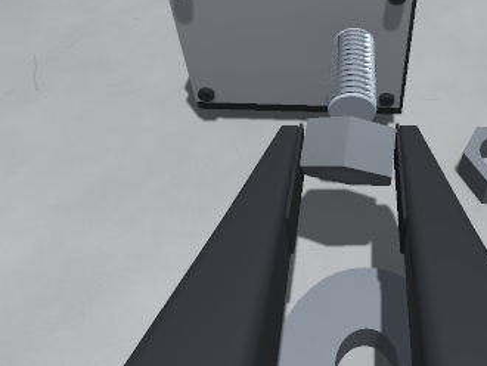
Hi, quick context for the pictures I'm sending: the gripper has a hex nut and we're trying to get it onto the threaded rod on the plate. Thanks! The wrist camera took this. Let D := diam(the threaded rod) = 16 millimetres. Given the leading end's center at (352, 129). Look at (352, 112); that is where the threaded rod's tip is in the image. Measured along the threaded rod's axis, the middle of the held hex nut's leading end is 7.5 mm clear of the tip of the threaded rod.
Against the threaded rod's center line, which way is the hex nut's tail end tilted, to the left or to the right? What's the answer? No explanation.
left

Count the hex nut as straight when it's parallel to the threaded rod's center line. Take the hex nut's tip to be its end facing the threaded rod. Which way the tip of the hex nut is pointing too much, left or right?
It points too much to the right.

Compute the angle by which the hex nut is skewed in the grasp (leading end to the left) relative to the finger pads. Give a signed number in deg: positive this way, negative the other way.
-7

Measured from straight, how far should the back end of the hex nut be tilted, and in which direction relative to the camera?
25°, toward the camera

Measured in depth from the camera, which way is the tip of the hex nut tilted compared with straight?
Toward the camera

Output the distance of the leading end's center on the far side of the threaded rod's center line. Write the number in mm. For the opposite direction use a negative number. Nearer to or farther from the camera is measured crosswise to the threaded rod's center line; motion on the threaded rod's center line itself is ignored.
-0.5

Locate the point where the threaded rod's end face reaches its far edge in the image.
(351, 127)

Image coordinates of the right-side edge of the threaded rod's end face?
(375, 112)

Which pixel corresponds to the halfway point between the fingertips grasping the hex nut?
(349, 141)

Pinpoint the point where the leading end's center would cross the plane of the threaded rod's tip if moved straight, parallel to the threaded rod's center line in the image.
(353, 111)

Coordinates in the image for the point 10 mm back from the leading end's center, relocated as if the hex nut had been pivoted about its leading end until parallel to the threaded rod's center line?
(352, 157)
